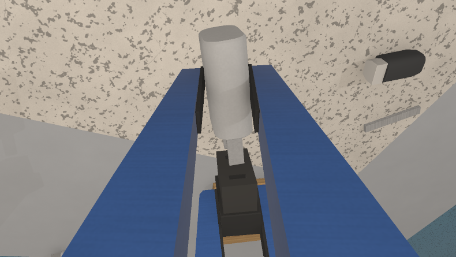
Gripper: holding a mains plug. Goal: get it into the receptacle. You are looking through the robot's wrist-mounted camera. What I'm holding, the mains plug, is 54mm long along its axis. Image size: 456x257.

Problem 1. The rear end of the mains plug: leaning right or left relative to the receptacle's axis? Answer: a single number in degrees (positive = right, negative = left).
-3
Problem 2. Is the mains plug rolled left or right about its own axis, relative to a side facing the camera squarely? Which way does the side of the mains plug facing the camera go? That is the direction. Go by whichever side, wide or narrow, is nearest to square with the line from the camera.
right
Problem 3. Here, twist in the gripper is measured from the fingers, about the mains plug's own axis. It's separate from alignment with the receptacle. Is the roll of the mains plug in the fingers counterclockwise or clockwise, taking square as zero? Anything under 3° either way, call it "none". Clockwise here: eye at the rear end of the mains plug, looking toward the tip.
counterclockwise
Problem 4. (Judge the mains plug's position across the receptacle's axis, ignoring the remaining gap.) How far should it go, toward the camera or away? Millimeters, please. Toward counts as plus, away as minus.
+3 mm
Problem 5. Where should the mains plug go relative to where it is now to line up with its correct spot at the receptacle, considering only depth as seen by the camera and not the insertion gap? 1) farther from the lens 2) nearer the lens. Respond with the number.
2
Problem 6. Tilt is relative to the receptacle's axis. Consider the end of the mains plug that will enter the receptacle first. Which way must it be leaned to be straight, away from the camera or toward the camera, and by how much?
Away from the camera, 6°
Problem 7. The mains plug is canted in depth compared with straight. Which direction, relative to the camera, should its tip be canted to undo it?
Away from the camera
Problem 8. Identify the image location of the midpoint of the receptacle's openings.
(235, 166)
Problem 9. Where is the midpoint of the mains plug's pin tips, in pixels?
(233, 155)
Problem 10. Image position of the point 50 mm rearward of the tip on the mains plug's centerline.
(221, 44)
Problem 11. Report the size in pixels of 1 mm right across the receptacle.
2.3
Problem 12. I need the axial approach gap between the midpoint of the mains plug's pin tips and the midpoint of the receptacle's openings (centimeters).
0.4 cm
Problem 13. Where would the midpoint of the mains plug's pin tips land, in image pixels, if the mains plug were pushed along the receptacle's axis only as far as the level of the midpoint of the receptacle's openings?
(234, 161)
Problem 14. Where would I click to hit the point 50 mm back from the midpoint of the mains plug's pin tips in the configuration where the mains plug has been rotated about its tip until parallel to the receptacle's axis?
(229, 48)
